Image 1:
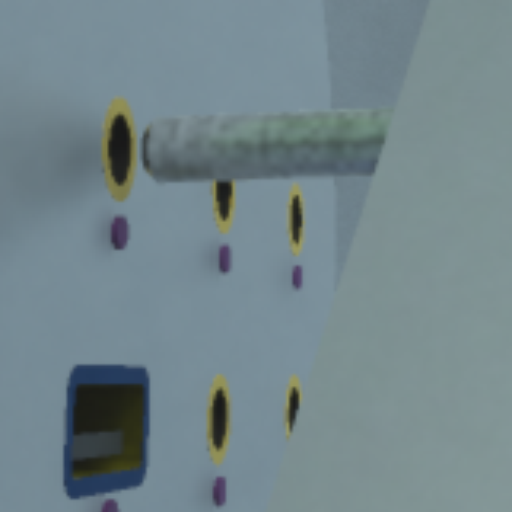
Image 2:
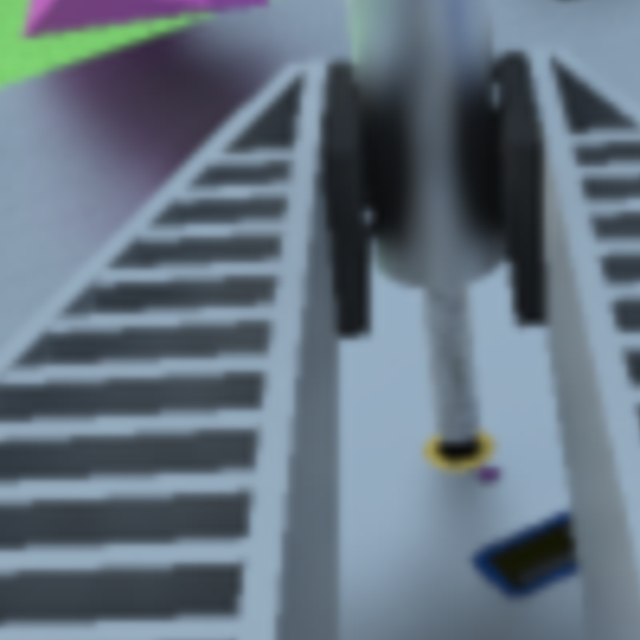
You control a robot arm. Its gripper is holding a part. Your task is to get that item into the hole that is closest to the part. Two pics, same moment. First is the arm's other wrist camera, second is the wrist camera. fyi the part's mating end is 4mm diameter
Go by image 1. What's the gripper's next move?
It's lined up and straight, so slide it straight in.
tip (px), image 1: (148, 150)
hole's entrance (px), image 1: (119, 149)
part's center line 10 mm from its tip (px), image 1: (312, 144)
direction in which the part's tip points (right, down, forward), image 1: [-1.00, 0.04, 0.04]
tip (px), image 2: (458, 432)
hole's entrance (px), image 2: (459, 448)
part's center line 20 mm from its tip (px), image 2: (439, 233)
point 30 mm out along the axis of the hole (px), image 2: (432, 141)
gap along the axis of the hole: 2 mm
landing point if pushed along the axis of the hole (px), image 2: (459, 449)
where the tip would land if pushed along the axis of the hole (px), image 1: (119, 151)
